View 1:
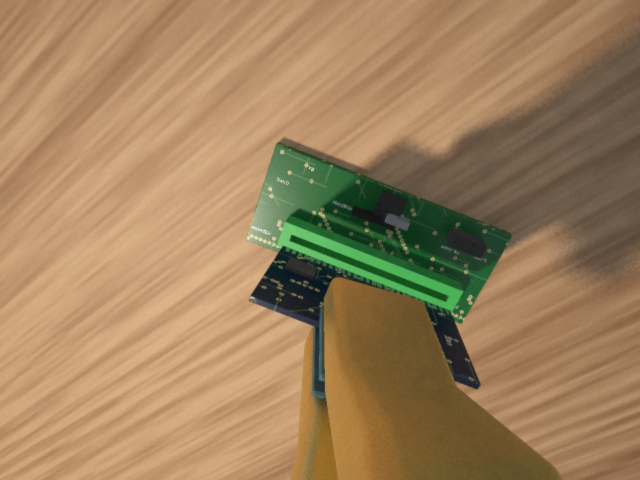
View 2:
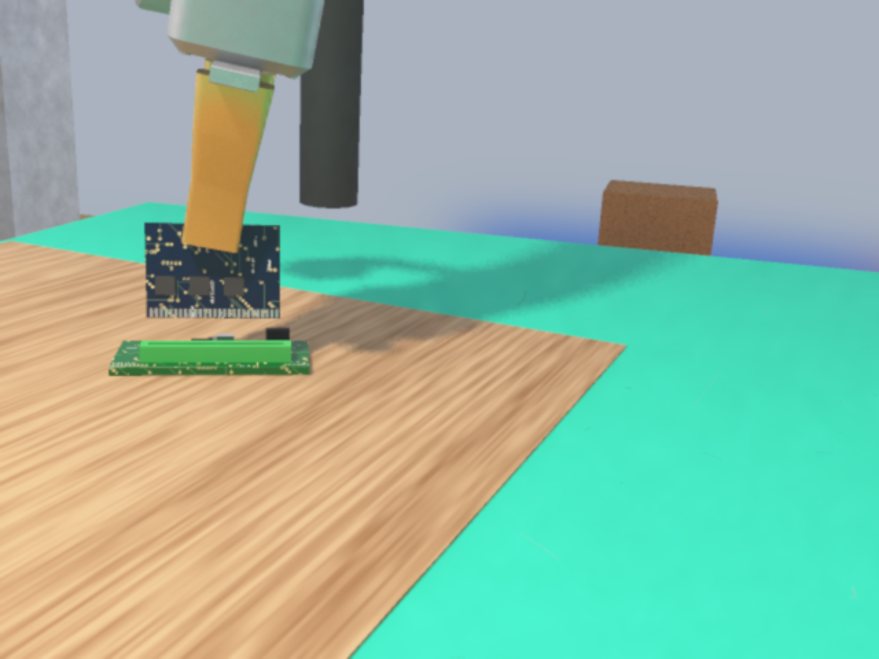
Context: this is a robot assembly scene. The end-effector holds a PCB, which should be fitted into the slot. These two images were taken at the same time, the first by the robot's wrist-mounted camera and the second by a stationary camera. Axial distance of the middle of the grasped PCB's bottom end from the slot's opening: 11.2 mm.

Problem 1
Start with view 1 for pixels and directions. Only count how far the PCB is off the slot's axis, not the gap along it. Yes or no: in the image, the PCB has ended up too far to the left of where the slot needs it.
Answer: Yes
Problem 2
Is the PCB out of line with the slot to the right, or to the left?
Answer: left
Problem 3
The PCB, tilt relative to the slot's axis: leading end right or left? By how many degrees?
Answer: Left, 2°
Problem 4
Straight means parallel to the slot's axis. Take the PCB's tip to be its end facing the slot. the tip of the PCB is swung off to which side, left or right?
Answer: left
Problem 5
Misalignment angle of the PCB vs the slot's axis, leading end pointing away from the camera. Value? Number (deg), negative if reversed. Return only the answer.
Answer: 6
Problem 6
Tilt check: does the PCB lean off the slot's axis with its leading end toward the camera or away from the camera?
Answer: Away
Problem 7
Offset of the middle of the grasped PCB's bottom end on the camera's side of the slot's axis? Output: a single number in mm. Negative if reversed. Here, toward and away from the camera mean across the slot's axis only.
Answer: 1.1
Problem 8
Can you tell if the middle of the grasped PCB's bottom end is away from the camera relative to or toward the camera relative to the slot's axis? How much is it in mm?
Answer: Toward, 1.1 mm
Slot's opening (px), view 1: (369, 268)
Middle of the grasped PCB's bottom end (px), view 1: (365, 280)
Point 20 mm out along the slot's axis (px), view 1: (366, 297)
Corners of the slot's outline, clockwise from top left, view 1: (291, 234), (449, 296), (446, 302), (289, 240)
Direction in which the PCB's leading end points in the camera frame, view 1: [0.10, -0.27, 0.96]
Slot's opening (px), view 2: (216, 343)
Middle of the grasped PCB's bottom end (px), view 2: (214, 317)
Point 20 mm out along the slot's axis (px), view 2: (215, 298)
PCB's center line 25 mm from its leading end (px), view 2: (213, 259)
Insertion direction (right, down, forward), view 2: [-0.05, 0.95, 0.29]
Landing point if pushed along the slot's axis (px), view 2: (214, 342)
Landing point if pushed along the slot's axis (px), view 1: (367, 265)
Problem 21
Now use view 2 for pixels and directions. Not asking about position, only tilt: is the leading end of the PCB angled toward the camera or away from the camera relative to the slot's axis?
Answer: Toward
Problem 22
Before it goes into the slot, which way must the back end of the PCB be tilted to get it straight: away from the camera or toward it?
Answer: The back end must be tilted 6° toward the camera.
